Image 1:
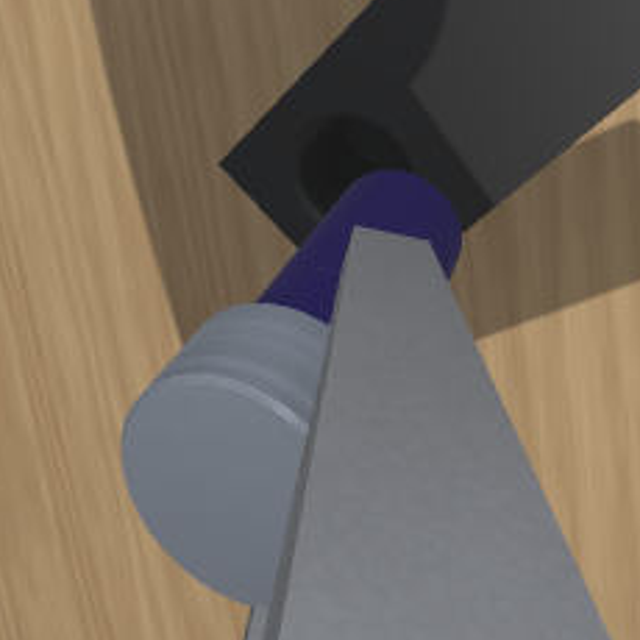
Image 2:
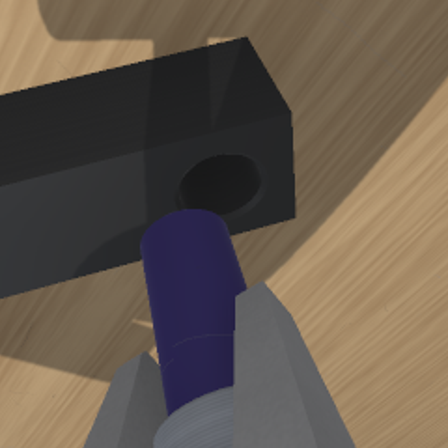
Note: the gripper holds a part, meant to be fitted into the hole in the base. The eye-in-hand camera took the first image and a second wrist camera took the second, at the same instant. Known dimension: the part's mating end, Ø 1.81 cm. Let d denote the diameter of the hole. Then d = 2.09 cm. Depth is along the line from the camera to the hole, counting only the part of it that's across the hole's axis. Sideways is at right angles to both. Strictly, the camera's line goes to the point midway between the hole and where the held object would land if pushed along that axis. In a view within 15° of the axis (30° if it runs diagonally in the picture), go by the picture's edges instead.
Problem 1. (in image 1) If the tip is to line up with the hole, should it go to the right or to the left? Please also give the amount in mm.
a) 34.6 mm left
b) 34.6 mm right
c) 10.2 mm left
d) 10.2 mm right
c
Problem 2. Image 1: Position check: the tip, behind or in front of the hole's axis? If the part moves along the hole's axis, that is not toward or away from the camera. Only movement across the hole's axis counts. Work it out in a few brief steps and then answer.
Image 1: tip at [400, 226], hole at [352, 177]
Image 2: tip at [183, 236], hole at [222, 190]
Let g be the gap along the axis, d the offset away from image 1's camera, and s the offset to the right in image 1
s ≈ 10.2 mm
In image 1 it looks 0.7 mm out along the axis: 0.55 g + 0.83 d - 0.06 s = 0.7
In image 2 it looks 6.3 mm out along the axis: 0.74 g - 0.04 d - 0.67 s = 6.3
Solving: g = 17.2 mm, d = -9.8 mm
Answer: In front
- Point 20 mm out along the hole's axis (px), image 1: [302, 237]
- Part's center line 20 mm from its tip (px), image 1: [349, 309]
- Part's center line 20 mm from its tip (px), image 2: [205, 324]
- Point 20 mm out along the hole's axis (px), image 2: [245, 256]
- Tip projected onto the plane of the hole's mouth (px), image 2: [169, 178]
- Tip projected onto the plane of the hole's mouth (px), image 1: [433, 173]
